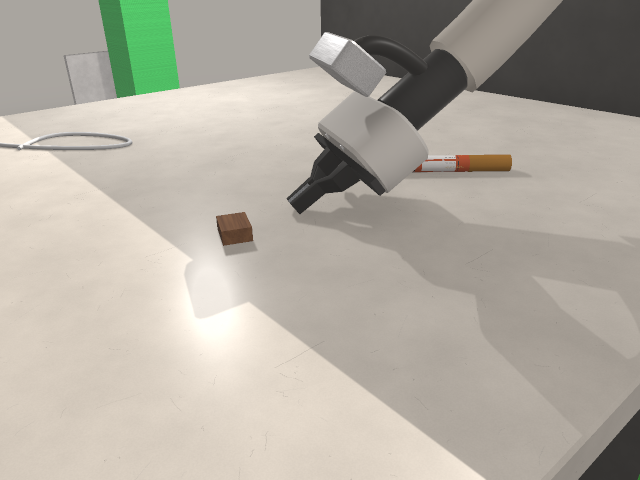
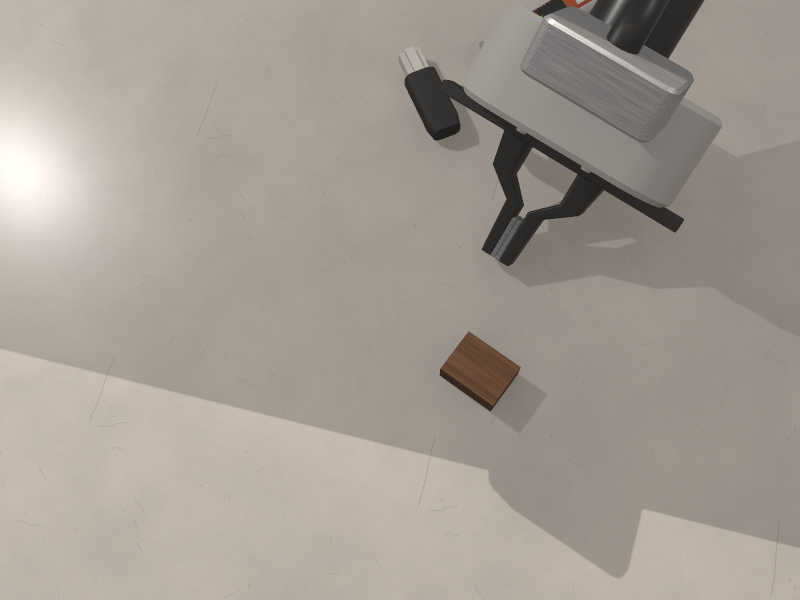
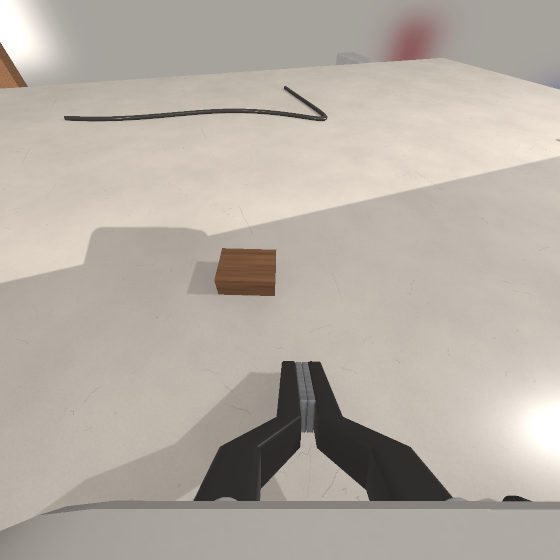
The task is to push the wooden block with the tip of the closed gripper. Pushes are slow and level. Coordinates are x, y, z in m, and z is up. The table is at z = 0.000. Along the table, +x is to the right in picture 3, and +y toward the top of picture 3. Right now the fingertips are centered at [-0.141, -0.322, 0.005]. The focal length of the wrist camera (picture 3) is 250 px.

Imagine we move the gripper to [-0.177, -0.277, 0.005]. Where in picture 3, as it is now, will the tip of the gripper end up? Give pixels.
[225, 283]

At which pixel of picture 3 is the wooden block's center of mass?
[247, 271]

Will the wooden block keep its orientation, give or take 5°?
No.

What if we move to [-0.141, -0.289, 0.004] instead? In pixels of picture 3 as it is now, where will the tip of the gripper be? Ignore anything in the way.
[297, 305]

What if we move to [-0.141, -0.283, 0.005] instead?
[296, 294]

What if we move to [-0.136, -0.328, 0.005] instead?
[315, 388]
